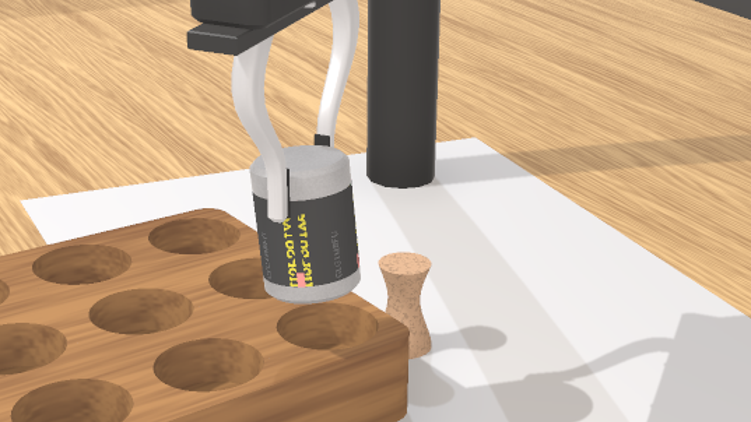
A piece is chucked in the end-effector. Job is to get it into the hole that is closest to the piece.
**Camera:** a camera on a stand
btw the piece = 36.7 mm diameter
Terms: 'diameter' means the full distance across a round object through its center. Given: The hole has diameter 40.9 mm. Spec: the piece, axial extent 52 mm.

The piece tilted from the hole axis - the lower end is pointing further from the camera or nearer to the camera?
nearer
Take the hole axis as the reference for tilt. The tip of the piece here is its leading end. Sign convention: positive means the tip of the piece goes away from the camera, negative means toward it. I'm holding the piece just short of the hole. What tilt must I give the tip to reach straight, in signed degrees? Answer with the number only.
3.8
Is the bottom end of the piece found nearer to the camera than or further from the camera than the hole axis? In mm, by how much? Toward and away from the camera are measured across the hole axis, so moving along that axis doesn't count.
nearer, 16.3 mm
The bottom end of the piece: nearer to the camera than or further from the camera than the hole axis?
nearer
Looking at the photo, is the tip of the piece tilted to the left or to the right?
To the right.
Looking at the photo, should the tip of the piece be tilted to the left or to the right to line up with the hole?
To the left.
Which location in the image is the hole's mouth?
(327, 325)
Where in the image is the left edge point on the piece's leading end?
(270, 290)
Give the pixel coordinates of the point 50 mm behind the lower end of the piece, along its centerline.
(299, 163)
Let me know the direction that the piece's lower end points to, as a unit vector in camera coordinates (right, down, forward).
[0.04, 0.93, 0.37]
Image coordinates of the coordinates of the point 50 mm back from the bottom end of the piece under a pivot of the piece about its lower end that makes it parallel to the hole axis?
(312, 165)
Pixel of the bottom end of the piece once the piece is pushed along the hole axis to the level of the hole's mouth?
(313, 345)
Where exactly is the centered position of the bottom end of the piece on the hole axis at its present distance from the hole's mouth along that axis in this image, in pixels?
(327, 268)
